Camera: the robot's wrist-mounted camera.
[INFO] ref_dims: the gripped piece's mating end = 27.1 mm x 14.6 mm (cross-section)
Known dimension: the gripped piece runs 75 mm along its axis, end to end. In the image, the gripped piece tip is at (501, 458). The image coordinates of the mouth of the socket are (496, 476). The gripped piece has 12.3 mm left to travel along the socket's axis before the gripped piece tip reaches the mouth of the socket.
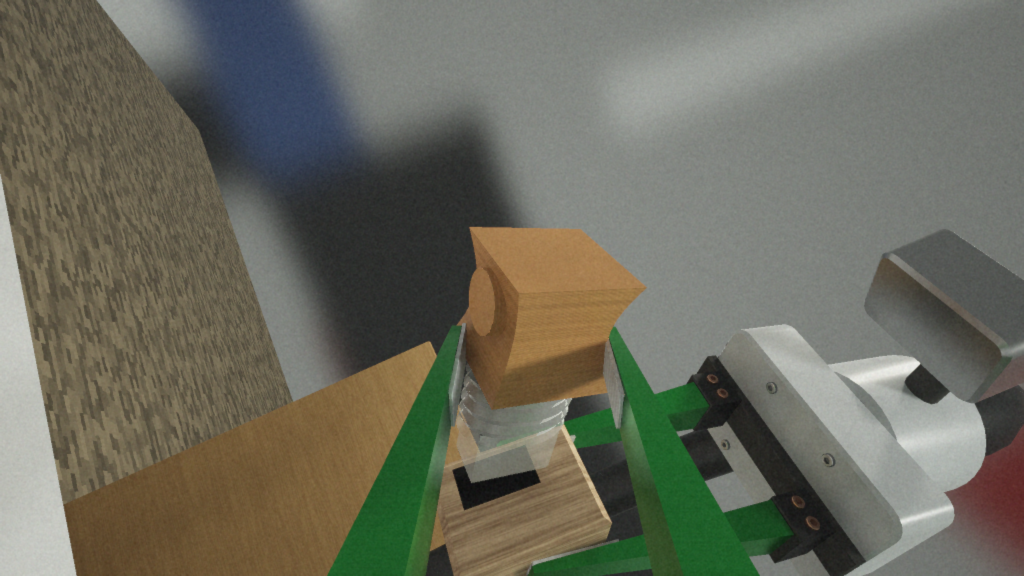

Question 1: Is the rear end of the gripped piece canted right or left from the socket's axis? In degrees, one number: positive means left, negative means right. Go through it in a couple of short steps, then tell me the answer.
Tip at (501, 458)
50 mm back along its center line: (533, 334)
If it were straight, that would be at (497, 367)
The difference has a component of 40.3 px right
At about 3.69 px/mm, that's 40.3 / 3.69 = 10.9 mm
Its rear end leans asin(10.9 / 50) = 13° that way, so its tip points left
=> -13
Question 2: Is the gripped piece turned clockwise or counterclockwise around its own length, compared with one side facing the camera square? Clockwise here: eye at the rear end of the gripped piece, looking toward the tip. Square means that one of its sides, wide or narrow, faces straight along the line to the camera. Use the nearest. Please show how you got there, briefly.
Across its tip, its midline runs from (464, 465) to (536, 451)
Square to the camera, that would run from (463, 447) to (539, 468)
So it's rolled about 33° counterclockwise
=> counterclockwise
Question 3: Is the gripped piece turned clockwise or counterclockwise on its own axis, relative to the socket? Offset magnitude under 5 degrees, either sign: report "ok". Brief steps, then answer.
Across its tip, its midline runs from (464, 465) to (536, 451)
Matched to the socket, that would run from (464, 464) to (536, 452)
So it's rolled about 1° counterclockwise
=> ok
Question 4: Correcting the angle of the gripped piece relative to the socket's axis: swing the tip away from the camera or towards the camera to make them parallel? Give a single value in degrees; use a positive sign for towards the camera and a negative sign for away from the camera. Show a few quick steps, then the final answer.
Tip at (501, 458)
50 mm back along its center line: (533, 334)
If it were straight, that would be at (497, 367)
The difference has a component of 37.3 px away from the camera
At about 2.94 px/mm, that's 37.3 / 2.94 = 12.7 mm
Its rear end leans asin(12.7 / 50) = 15° that way, so its tip points towards the camera
=> -15
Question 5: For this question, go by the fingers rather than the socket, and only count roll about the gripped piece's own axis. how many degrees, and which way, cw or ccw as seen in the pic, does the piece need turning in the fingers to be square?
24° cw
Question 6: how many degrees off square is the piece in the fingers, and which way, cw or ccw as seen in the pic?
24° ccw
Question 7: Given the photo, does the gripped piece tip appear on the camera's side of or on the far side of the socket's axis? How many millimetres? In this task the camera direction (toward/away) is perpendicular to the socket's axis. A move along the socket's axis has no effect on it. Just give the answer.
far side, 0.3 mm
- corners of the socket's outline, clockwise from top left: (452, 469), (525, 444), (541, 482), (464, 510)
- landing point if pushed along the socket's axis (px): (502, 474)
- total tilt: 20 degrees
